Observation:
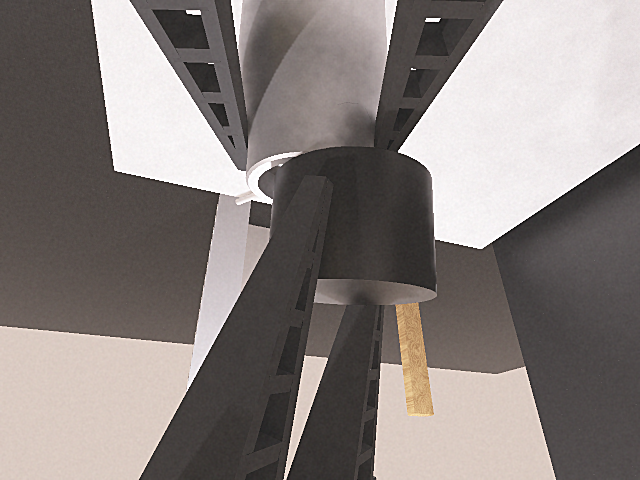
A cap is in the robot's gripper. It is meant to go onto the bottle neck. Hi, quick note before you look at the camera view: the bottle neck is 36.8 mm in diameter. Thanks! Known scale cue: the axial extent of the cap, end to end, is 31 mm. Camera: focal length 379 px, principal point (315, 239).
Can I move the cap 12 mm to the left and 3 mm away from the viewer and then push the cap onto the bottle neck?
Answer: Yes. It's already straight, so go ahead.
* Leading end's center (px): (351, 185)
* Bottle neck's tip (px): (310, 187)
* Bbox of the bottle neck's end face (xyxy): [248, 155, 371, 209]
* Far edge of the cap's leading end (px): (348, 212)
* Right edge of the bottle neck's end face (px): (371, 186)
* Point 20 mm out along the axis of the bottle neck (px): (308, 253)
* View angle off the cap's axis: 65°
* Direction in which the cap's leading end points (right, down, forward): [0.05, -0.96, 0.28]
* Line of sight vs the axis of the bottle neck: 65°
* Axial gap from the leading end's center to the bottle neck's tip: 1 mm
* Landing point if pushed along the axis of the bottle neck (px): (351, 182)
